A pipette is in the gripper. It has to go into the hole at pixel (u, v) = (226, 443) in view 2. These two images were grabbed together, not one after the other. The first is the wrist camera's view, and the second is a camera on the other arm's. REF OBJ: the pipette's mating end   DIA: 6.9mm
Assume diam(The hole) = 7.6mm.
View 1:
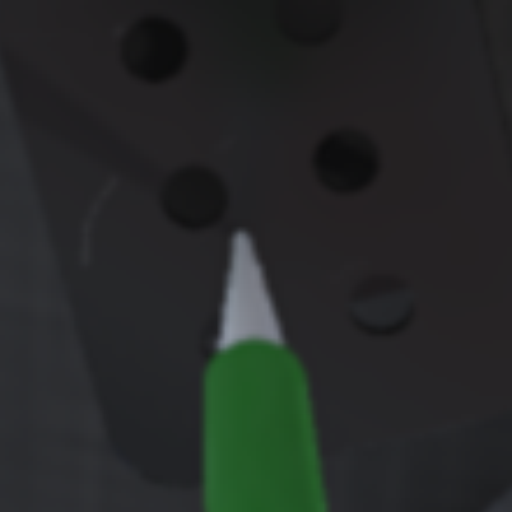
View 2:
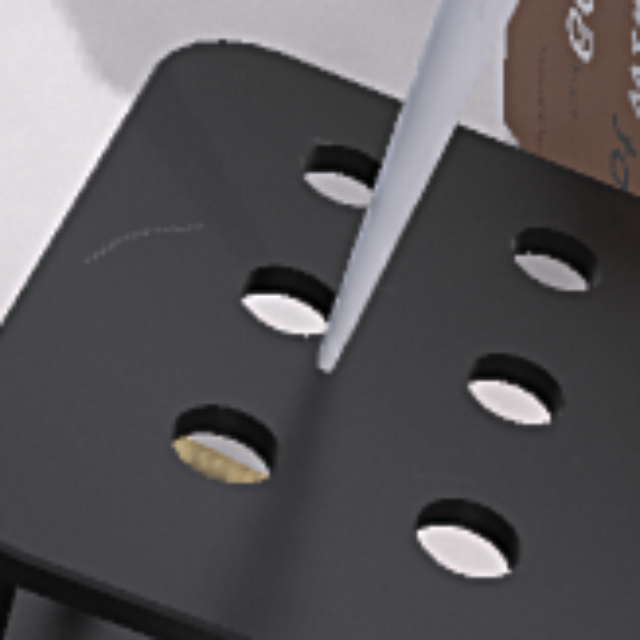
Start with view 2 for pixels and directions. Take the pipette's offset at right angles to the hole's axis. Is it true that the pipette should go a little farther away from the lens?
No
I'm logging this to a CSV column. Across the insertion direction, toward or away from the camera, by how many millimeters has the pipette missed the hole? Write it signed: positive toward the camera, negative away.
-11.6
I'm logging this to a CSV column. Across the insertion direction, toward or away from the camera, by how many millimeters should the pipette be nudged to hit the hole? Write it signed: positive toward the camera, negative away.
11.6
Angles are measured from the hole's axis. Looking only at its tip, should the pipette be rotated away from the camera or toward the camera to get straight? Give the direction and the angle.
Away from the camera, 2°
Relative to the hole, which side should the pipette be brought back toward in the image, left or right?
Left
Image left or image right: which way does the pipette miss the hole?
Image right
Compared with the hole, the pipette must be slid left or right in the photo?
Left
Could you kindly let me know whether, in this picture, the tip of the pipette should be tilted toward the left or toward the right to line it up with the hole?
The tip should be tilted toward the right.
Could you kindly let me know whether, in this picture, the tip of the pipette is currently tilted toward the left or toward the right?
The tip is tilted toward the left.
